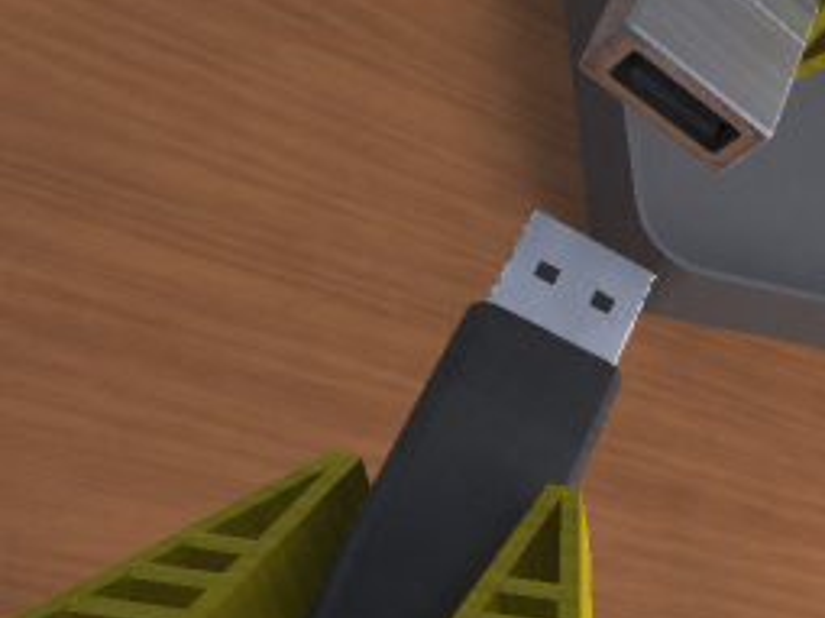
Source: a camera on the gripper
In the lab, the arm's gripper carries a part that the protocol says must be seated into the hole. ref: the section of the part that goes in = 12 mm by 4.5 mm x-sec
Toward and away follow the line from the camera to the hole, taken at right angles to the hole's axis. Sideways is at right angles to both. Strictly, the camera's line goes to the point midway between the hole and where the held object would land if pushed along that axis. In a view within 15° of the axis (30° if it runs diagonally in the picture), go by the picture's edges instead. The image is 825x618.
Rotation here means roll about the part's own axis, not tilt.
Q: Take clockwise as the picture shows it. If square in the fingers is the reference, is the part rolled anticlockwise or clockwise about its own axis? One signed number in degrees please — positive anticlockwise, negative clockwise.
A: -32
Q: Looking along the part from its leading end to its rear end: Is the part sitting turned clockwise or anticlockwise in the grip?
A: anticlockwise
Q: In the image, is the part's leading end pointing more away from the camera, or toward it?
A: away
